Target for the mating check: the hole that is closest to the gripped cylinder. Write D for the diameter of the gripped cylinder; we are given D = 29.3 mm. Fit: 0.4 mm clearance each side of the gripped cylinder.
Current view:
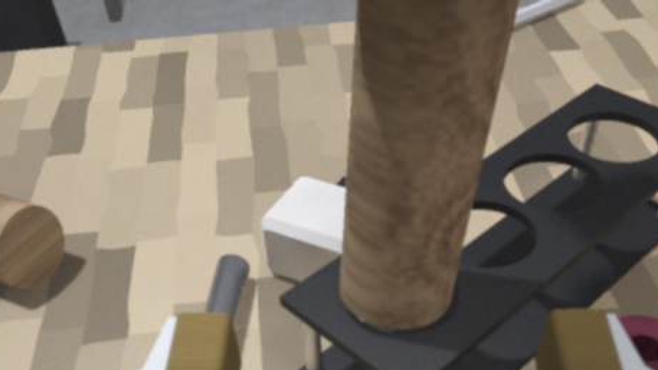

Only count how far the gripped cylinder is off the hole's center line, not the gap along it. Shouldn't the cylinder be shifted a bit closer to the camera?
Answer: No
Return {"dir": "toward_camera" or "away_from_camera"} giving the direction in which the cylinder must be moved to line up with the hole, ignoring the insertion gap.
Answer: {"dir": "away_from_camera"}
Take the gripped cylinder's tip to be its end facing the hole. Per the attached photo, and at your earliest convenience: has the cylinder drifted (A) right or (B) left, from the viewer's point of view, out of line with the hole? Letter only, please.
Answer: B
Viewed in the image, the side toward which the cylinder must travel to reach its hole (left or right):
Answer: Right
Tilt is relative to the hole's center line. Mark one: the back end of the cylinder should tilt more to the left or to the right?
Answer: left
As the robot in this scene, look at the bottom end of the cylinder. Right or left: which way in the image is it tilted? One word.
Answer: left
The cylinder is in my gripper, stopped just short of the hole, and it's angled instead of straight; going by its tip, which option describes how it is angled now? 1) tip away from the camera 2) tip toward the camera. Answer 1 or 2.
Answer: 2
